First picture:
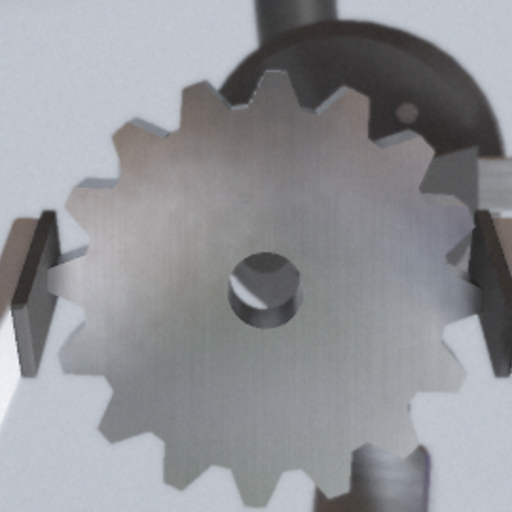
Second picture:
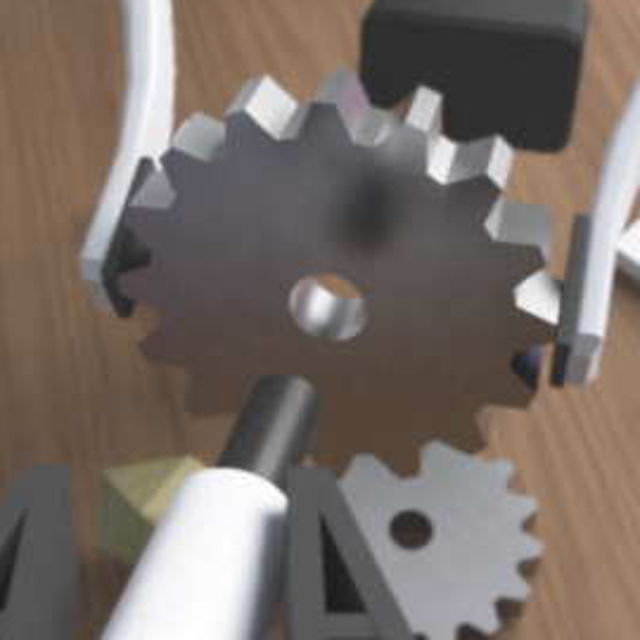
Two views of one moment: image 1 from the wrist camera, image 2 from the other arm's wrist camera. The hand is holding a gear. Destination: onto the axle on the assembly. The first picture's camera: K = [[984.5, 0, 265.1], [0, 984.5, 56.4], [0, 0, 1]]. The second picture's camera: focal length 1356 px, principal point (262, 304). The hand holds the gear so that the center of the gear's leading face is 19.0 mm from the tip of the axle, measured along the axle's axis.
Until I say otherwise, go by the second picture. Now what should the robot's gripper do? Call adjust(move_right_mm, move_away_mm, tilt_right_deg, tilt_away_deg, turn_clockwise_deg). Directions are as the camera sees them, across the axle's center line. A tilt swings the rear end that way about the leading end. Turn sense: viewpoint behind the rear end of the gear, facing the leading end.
adjust(0.0, -0.1, 0, 2, 0)
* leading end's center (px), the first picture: (265, 272)
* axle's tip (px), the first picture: (265, 246)
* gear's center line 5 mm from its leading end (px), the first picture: (265, 282)
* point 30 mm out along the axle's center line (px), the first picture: (265, 293)
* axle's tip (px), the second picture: (286, 404)
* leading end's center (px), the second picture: (327, 307)
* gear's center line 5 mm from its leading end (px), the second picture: (337, 284)
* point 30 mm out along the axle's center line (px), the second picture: (348, 259)
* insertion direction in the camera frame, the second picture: [-0.26, 0.52, -0.82]
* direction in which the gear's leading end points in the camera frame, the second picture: [-0.26, 0.54, -0.80]
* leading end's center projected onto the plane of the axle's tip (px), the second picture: (286, 405)
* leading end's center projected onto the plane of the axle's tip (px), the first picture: (265, 245)
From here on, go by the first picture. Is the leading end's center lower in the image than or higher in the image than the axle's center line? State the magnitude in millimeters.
higher, 0.1 mm
